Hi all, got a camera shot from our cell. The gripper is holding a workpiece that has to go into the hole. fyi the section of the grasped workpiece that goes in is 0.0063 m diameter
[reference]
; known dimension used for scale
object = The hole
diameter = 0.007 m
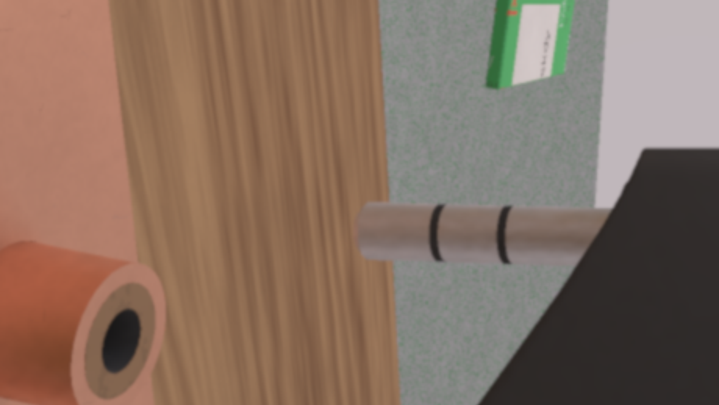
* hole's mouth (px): [121, 340]
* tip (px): [361, 230]
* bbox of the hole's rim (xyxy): [101, 308, 140, 373]
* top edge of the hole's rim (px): [129, 308]
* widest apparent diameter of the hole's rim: 67 px
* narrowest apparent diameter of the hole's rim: 35 px
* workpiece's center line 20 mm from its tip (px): [536, 235]
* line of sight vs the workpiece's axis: 66°
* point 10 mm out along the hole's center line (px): [210, 359]
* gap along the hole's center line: 20.3 mm
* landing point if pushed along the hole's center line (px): [189, 196]
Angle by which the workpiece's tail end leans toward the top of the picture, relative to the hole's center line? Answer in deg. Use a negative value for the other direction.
9
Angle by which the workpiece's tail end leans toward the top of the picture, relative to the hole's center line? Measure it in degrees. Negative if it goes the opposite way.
9
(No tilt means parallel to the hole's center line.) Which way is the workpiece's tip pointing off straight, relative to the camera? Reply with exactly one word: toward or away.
away
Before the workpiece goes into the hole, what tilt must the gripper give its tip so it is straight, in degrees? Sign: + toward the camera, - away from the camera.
+4°
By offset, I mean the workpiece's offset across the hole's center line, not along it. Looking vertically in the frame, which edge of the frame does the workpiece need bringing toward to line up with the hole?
The bottom edge
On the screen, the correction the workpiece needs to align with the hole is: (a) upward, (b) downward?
(b) downward
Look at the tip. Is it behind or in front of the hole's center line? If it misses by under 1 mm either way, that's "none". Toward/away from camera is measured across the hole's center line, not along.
behind
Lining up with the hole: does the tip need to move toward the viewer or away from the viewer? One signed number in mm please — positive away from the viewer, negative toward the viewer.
-6.6
